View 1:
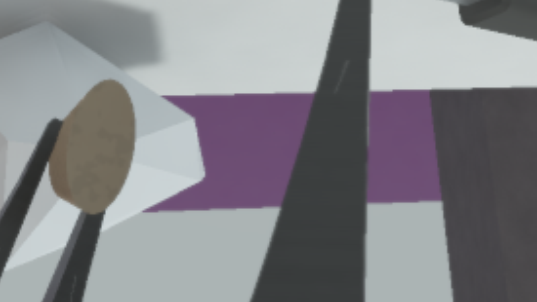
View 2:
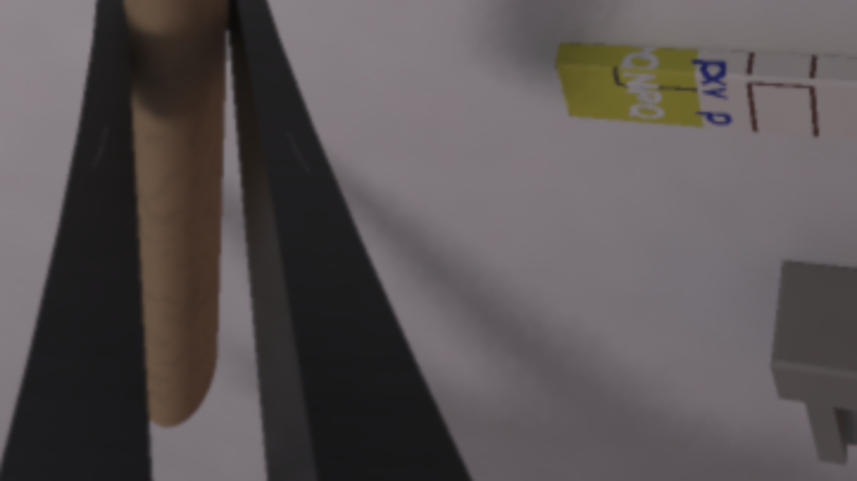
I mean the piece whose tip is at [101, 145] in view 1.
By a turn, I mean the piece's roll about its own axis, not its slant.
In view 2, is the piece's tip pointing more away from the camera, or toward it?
Away
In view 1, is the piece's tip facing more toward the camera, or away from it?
Toward
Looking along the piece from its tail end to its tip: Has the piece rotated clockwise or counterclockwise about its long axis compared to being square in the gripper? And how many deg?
Clockwise, 14°
